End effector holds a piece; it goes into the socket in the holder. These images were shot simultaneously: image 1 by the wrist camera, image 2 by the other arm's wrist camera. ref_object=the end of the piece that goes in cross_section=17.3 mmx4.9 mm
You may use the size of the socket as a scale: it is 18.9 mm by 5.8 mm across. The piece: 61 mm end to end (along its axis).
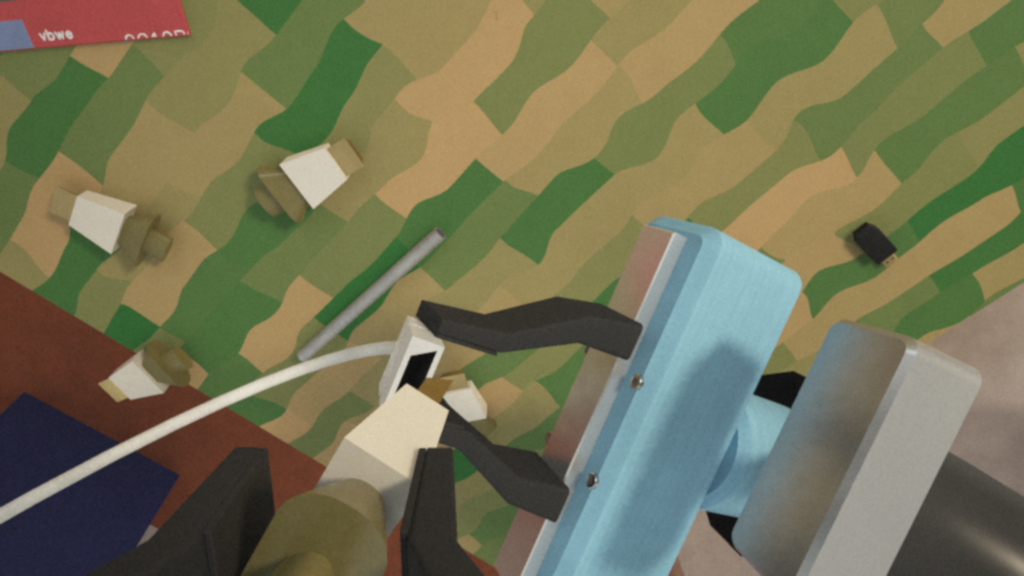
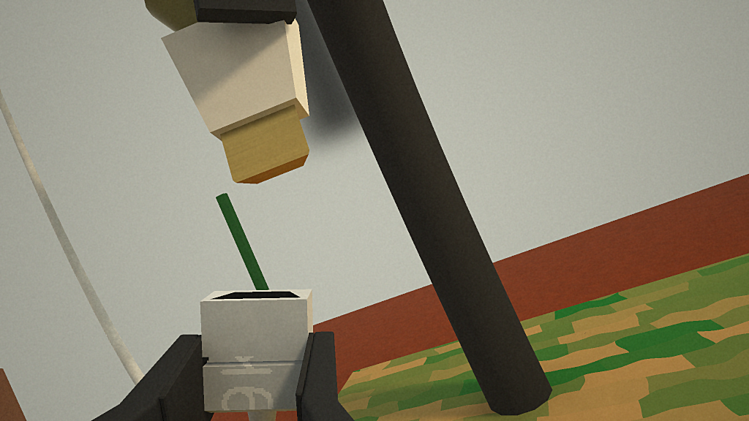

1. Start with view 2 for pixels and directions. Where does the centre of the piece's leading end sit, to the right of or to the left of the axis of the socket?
right
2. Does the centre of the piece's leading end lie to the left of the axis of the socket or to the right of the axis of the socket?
right
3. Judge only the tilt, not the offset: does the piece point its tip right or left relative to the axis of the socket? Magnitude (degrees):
13° right
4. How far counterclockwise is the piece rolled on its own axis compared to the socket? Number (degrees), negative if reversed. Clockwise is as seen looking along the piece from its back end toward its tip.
-7
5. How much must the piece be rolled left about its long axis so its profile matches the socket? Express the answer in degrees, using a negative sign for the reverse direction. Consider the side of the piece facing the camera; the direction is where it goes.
-7
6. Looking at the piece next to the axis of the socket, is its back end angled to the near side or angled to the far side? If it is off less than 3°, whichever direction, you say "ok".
far side
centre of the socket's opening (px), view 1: [412, 381]
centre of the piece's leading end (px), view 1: [425, 402]
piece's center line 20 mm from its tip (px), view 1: [387, 459]
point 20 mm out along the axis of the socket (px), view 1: [418, 411]
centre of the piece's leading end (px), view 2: [276, 171]
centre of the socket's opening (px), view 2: [258, 294]
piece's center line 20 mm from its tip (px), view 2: [251, 92]
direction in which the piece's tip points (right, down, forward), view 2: [0.33, 0.91, -0.25]
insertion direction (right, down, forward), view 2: [0.01, 1.00, 0.06]
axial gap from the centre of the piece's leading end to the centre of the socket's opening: 26.2 mm
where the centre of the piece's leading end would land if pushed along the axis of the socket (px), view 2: [279, 293]
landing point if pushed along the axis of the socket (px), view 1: [416, 364]
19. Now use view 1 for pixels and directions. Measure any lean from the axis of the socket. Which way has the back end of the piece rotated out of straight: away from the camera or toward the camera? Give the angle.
Away from the camera, 5°
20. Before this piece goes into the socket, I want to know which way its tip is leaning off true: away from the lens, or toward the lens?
Toward the lens
